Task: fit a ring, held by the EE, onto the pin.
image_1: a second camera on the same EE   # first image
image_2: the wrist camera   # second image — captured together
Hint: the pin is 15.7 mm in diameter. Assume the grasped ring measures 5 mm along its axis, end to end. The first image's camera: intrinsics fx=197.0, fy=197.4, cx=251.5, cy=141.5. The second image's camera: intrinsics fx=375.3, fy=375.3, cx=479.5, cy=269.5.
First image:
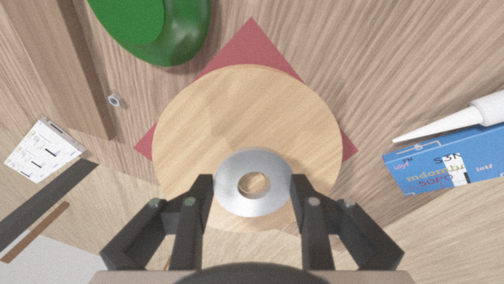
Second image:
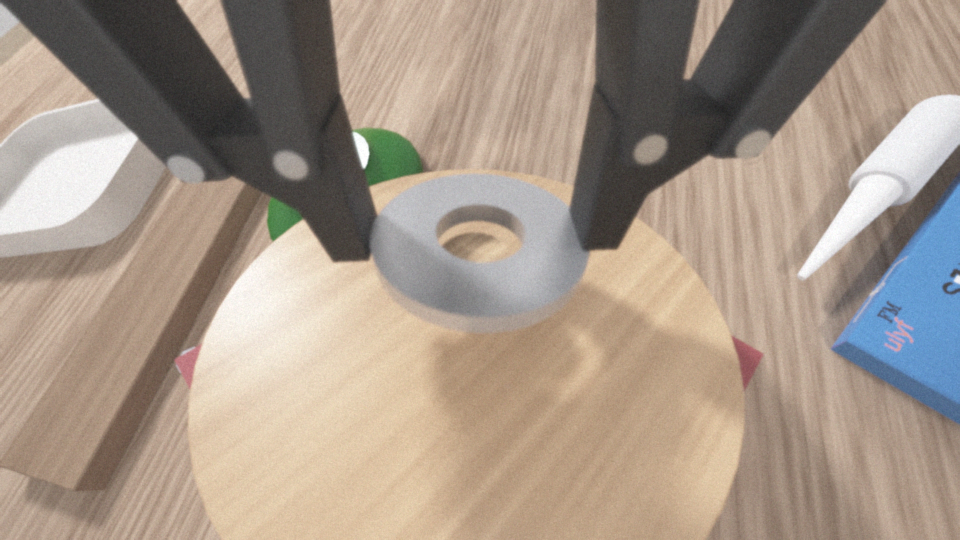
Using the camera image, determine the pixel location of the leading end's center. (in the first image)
x=253, y=181
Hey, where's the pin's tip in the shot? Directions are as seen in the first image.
x=251, y=181
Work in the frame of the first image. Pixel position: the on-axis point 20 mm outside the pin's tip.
x=252, y=207
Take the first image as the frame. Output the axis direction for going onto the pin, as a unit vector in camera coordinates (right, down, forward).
[-0.03, -0.44, 0.90]
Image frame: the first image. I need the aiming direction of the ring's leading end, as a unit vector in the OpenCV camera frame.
[-0.07, -0.42, 0.91]
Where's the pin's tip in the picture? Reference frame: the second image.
x=473, y=256
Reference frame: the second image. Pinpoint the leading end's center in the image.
x=479, y=248
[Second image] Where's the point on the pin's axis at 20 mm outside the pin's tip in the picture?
x=472, y=176
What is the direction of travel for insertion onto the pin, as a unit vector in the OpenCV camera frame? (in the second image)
[0.00, 0.68, 0.73]
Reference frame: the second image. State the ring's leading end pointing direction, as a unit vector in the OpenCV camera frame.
[-0.04, 0.70, 0.71]
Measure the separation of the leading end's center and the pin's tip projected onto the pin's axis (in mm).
1
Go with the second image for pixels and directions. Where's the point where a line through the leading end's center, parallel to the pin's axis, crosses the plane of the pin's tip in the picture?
x=479, y=252
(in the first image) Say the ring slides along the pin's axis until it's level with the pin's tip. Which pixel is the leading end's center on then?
x=253, y=179
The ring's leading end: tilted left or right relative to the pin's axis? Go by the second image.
Left
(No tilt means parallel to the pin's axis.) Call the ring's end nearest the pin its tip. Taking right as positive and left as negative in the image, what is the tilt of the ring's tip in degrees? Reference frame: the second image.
-2°
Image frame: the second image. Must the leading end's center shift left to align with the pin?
Yes
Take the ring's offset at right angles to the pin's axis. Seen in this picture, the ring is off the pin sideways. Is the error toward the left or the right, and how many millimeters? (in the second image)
Toward the right, 1 mm
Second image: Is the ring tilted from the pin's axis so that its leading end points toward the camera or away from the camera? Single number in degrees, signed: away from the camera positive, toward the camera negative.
-1
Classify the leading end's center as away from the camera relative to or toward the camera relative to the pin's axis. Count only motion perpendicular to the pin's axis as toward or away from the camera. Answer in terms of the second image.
Away
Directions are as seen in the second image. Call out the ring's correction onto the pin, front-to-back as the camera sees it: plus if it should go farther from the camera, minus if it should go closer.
-1 mm
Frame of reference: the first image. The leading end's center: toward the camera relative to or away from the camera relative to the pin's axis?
Toward
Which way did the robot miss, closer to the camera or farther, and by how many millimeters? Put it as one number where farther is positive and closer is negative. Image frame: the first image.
-1 mm
